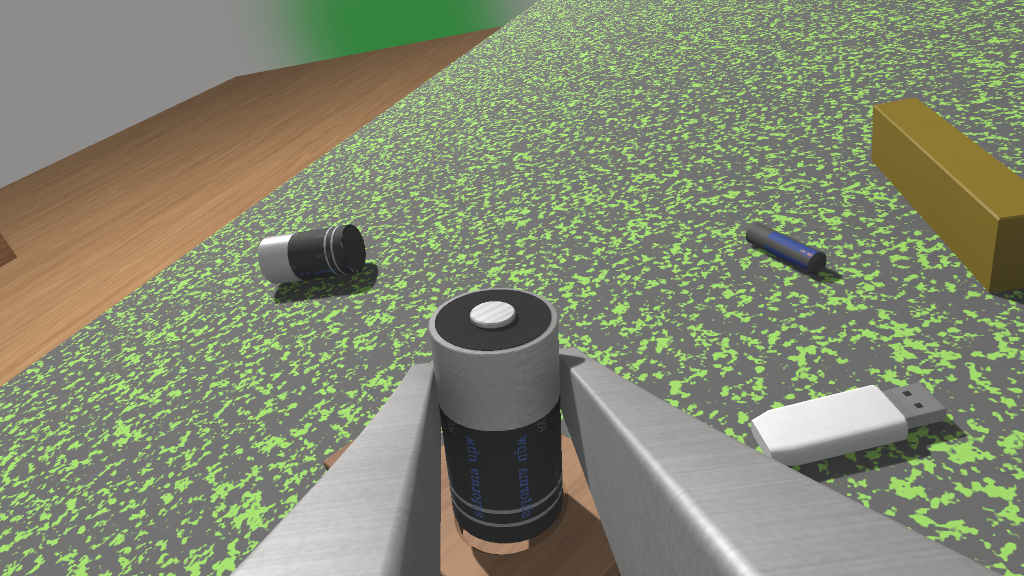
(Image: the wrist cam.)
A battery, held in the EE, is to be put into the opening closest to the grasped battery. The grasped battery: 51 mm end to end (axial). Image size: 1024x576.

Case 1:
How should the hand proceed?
Swing the battery's top 11° left, pivoting on its tip. Shift the battery 1.9 mm away from the camera. Then guide it straight in.
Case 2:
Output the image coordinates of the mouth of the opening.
(510, 504)
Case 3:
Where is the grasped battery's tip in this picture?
(507, 500)
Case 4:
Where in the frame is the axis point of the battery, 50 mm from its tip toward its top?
(493, 317)
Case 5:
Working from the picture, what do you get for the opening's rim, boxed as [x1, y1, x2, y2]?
[457, 463, 564, 552]
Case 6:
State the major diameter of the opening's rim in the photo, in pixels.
111 px
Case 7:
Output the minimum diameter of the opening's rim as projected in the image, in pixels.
83 px
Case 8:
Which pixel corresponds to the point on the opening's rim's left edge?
(458, 524)
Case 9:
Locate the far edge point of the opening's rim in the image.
(497, 467)
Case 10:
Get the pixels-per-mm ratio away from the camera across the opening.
3.2
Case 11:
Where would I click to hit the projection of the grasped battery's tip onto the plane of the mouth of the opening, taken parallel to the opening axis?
(511, 510)
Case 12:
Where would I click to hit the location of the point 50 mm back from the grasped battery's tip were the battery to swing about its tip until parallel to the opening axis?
(447, 328)
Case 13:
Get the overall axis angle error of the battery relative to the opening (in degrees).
11°
